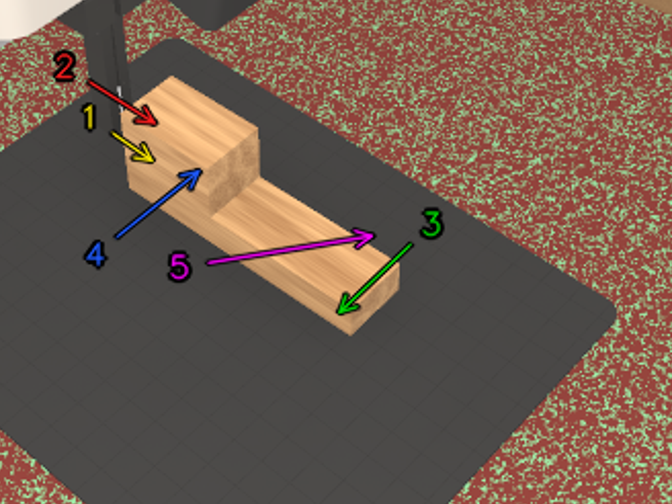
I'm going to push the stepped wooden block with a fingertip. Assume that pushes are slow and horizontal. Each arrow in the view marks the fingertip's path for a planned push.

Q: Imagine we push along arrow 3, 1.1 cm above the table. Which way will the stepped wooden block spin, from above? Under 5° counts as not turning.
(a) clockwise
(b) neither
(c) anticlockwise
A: a
